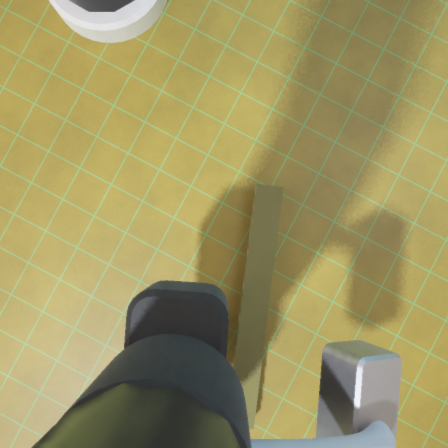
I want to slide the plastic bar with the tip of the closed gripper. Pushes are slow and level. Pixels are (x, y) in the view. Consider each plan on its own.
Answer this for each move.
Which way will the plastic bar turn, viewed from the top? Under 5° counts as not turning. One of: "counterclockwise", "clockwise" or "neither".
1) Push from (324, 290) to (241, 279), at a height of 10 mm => counterclockwise
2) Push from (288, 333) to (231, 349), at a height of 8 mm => clockwise
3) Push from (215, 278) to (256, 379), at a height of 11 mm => counterclockwise
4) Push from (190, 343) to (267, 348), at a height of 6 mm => counterclockwise
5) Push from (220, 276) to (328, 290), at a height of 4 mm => clockwise
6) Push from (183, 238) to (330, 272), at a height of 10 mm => clockwise
